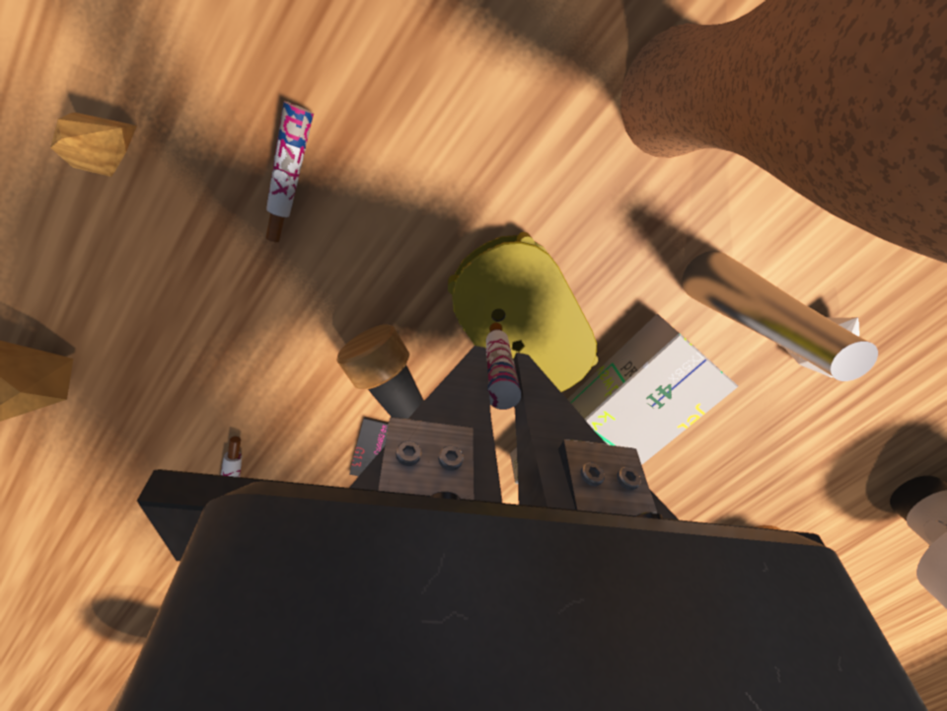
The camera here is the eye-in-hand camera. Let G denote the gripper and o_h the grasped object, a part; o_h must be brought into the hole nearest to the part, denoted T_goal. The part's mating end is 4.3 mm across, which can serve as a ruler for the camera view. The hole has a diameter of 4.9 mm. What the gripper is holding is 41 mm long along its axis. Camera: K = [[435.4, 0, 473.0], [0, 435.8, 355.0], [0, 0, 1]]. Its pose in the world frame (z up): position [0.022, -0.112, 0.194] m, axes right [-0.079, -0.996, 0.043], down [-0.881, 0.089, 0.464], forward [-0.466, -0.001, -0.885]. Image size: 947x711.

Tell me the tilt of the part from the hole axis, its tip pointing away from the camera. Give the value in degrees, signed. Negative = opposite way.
+1
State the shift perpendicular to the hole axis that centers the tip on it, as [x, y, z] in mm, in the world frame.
[-0.3, -1.9, 0.0]
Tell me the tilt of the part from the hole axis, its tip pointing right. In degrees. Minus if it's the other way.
+2
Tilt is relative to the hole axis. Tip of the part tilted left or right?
Right
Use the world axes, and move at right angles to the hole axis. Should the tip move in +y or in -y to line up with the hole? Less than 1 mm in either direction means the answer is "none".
-y
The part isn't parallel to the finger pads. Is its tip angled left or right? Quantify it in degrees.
Right, 5°
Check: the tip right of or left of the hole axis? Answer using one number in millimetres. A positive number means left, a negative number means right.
+2
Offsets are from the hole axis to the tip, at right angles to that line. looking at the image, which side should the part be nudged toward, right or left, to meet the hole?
right
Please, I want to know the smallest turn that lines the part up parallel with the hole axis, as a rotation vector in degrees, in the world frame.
[2, -1, 0]
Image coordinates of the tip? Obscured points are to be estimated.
x=495, y=328
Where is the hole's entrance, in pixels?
x=498, y=315
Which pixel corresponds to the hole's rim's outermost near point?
x=497, y=308
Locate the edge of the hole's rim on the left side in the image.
x=491, y=316
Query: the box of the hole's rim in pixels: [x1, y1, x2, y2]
[491, 308, 505, 321]
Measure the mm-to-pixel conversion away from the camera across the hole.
2.6
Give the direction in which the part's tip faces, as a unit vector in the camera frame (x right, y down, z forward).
[0.00, -0.45, 0.89]
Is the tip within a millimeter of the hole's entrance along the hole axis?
No
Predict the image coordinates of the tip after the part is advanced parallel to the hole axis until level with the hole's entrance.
x=493, y=315
